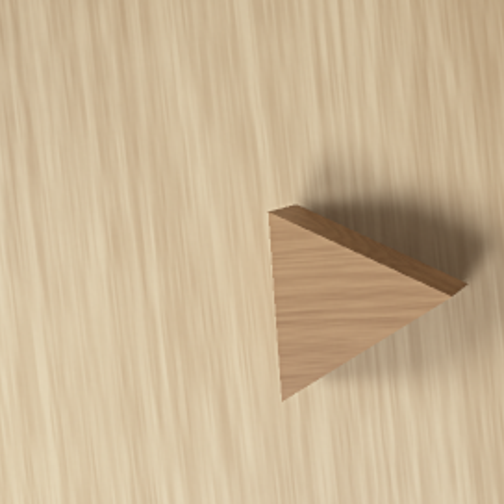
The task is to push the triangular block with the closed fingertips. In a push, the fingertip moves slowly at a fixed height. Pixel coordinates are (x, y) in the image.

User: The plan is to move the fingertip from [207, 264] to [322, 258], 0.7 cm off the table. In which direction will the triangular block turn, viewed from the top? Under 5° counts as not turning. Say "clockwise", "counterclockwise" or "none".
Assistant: clockwise
